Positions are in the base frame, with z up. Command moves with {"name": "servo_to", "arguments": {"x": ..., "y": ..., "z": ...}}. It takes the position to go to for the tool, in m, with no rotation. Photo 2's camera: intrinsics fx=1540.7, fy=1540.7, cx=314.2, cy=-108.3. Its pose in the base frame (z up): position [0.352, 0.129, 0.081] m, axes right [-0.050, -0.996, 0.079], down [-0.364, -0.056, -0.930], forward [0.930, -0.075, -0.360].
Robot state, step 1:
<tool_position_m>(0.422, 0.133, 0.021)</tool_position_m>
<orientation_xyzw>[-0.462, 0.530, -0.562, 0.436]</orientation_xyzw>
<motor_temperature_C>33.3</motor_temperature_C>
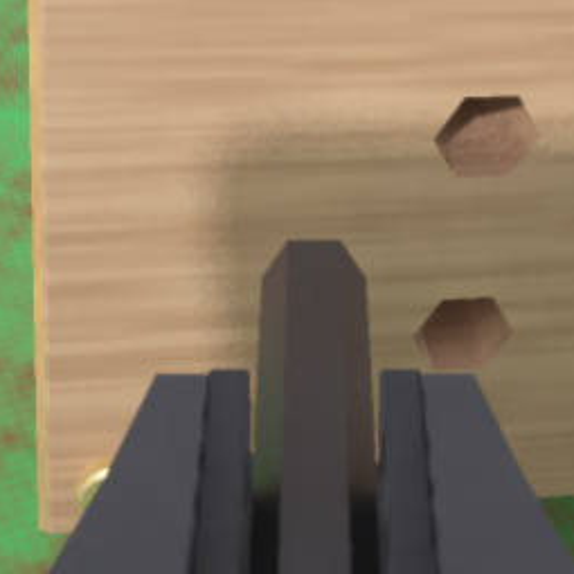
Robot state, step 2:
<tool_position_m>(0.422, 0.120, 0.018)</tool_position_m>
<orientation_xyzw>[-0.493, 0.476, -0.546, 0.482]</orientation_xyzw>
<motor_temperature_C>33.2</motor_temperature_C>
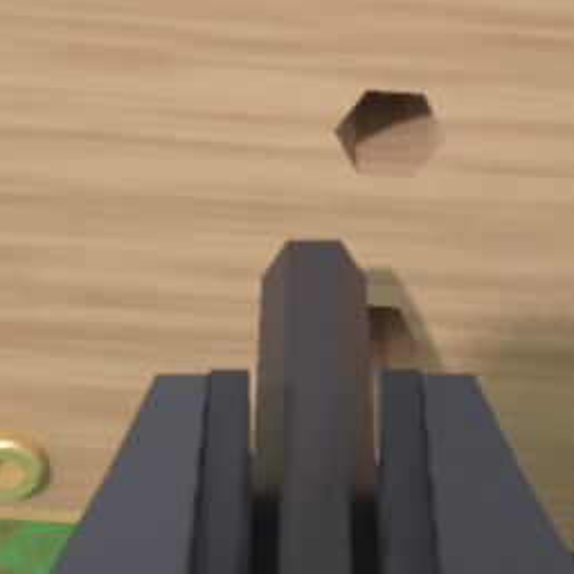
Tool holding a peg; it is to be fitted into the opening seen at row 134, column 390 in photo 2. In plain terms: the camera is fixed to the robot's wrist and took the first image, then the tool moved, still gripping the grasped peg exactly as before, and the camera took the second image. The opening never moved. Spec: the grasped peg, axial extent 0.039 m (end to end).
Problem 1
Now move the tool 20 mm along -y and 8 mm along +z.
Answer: {"name": "servo_to", "arguments": {"x": 0.422, "y": 0.100, "z": 0.026}}
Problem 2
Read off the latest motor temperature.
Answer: 33.2 C
